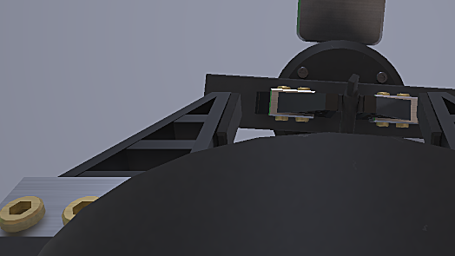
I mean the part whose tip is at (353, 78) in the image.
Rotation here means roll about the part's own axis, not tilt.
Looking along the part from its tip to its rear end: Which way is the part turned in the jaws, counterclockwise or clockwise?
Clockwise

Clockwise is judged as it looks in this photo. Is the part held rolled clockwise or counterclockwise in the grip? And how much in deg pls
26.7 degrees clockwise

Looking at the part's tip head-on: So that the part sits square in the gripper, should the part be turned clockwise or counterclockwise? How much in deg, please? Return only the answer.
26.7 degrees counterclockwise

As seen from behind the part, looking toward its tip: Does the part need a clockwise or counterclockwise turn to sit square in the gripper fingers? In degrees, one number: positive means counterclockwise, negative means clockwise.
-26.7

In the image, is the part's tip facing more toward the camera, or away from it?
Toward
